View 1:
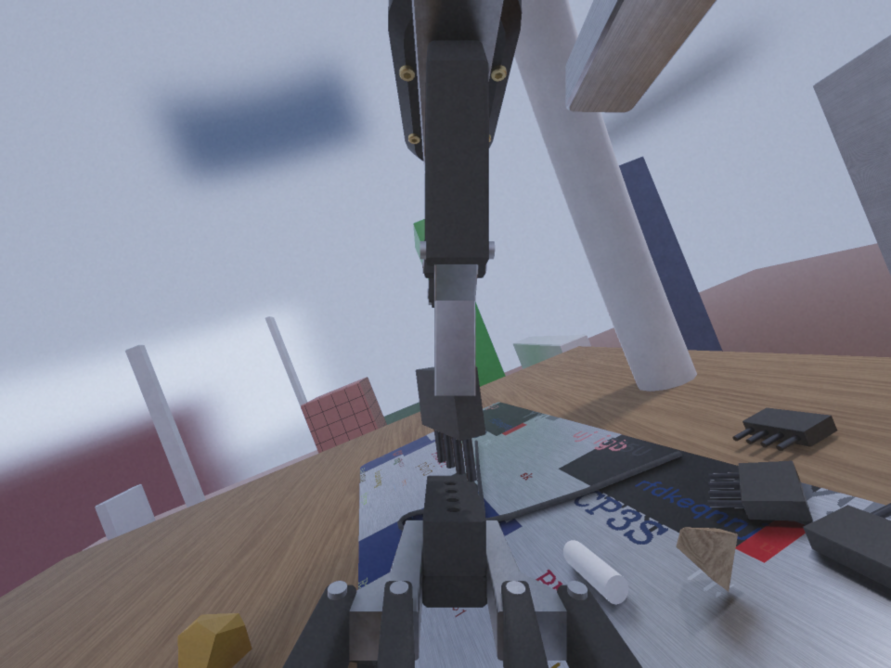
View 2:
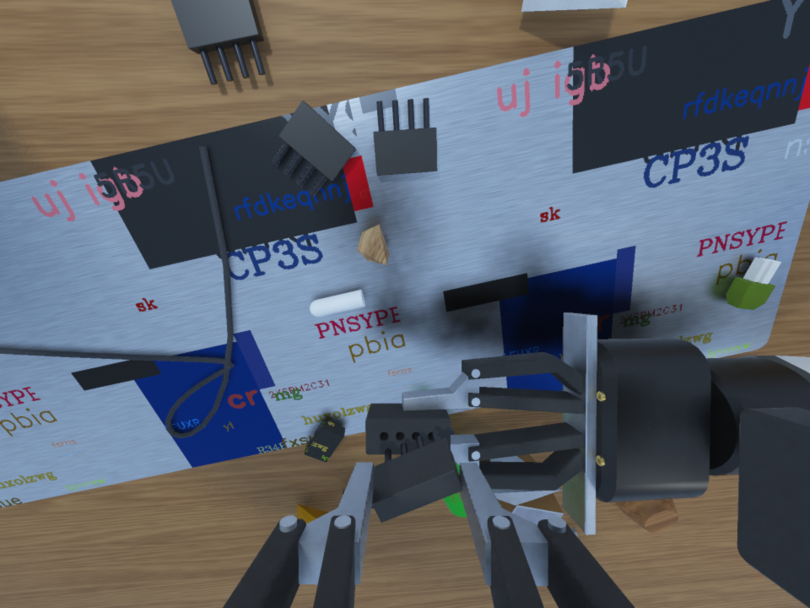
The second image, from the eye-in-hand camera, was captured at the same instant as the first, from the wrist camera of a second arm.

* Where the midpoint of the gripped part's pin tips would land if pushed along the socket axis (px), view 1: (455, 496)
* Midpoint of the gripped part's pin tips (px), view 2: (411, 442)
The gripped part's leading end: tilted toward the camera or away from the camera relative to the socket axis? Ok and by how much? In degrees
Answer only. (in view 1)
Away, 2.5 degrees
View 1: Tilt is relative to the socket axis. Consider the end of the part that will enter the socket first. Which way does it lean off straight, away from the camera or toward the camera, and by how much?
Away from the camera, 2.5°
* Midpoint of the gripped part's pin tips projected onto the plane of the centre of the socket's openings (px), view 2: (411, 434)
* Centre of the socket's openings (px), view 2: (408, 436)
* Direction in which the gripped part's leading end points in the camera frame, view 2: [-0.03, -0.15, 0.99]
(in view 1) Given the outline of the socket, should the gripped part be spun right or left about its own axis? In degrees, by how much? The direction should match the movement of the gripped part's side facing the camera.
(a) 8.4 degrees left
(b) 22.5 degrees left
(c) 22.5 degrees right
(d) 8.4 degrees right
b
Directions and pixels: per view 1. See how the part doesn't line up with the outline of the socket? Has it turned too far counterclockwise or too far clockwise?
counterclockwise
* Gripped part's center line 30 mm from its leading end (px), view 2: (416, 487)
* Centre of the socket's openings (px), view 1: (451, 494)
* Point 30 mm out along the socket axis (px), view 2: (409, 469)
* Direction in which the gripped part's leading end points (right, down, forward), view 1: [0.13, 0.99, -0.05]
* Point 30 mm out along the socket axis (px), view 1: (451, 406)
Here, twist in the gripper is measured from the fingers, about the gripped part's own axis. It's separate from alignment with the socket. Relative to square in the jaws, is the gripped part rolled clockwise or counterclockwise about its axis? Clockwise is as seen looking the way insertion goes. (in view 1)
Counterclockwise
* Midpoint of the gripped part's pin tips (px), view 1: (455, 469)
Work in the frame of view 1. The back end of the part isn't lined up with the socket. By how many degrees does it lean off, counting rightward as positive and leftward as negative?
-7.1°
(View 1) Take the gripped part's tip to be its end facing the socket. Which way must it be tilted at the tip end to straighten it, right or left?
left
